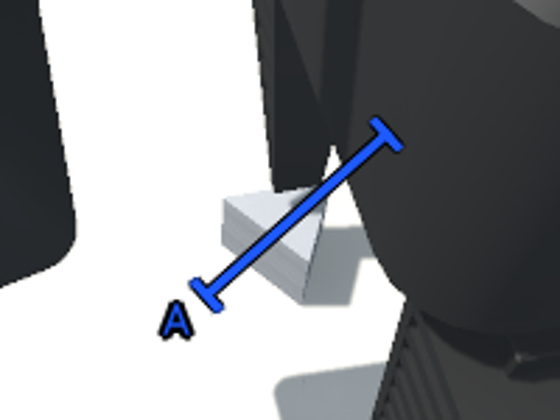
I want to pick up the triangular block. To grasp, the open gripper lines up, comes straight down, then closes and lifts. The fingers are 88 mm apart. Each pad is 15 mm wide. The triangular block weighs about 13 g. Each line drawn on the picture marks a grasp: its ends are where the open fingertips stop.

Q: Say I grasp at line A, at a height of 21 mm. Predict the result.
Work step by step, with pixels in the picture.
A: Open fingertips: (206, 295) and (386, 134)
Way in: clear.
The fingers overlap it by 5 mm from their tips.
Width at the pads: 29 mm
Once gripped, the pads press on it head-on.
Weight: about 13 g
Center of mass: (284, 236), 3 mm horizontally from the middle of where it's gripped
The pads can hold that.
Answer: It's held firmly, and lifts cleanly.
